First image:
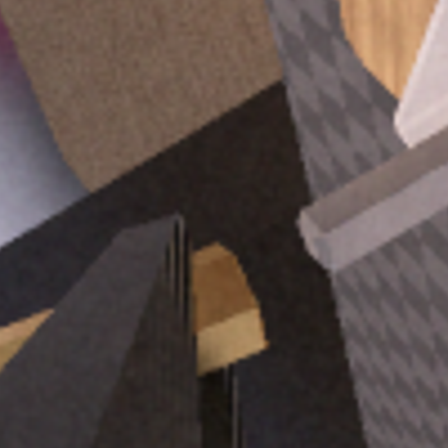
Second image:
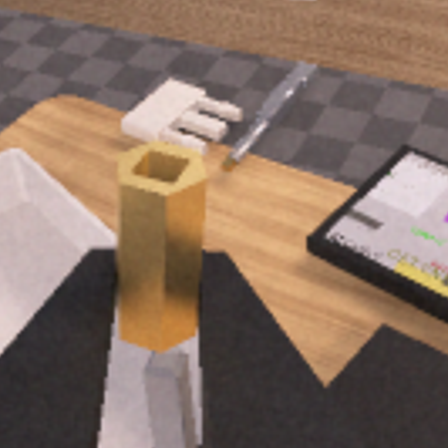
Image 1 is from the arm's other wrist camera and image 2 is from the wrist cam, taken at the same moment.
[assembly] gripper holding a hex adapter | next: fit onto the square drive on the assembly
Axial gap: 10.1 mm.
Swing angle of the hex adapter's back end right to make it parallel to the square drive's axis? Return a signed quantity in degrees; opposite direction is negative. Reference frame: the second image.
-7

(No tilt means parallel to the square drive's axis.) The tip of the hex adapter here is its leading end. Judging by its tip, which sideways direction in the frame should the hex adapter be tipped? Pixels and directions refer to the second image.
Right

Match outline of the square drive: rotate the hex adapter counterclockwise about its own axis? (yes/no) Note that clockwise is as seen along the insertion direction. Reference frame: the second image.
yes

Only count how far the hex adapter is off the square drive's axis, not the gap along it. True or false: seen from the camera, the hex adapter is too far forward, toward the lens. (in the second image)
True

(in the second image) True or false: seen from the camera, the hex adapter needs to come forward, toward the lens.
False
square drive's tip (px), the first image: (310, 245)
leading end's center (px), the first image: (242, 294)
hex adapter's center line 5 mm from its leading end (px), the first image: (203, 310)
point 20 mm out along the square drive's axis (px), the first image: (163, 326)
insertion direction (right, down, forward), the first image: [0.88, -0.45, 0.12]
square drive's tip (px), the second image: (164, 359)
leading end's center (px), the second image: (155, 323)
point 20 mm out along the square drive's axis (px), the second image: (153, 270)
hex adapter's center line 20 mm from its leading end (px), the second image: (159, 226)
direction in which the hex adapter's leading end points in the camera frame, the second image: [0.02, 0.89, 0.45]
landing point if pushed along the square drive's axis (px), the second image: (161, 366)
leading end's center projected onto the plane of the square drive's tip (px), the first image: (316, 252)

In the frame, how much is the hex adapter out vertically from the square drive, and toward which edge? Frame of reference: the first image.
1.2 mm, toward the bottom edge

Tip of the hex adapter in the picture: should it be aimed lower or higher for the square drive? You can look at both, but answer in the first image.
higher

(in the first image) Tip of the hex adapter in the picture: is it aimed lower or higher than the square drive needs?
lower
